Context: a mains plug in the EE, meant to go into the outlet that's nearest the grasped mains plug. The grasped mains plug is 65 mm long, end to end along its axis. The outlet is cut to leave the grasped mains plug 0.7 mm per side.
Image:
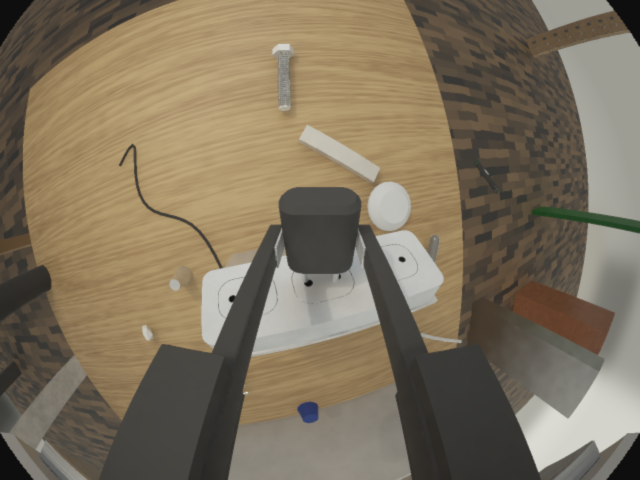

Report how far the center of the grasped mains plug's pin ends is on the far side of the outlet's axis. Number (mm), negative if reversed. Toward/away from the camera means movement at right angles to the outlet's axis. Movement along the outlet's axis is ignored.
-1.2
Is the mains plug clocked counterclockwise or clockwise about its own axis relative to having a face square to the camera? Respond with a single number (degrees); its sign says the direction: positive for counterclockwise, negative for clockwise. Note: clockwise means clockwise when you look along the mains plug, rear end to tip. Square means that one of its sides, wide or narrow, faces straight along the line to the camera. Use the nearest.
0
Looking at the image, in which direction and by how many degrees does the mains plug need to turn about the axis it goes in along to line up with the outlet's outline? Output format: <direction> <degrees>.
counterclockwise 16
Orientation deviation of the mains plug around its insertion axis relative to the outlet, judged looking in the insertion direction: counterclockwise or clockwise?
clockwise
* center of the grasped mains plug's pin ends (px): (320, 280)
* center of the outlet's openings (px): (322, 279)
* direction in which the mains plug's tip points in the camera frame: [0.00, 0.69, 0.72]
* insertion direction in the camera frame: [0.00, 0.69, 0.72]
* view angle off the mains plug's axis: 34 degrees
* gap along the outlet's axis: 1.2 mm
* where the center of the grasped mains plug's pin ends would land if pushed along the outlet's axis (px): (320, 281)
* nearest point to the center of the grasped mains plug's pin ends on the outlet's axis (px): (322, 278)
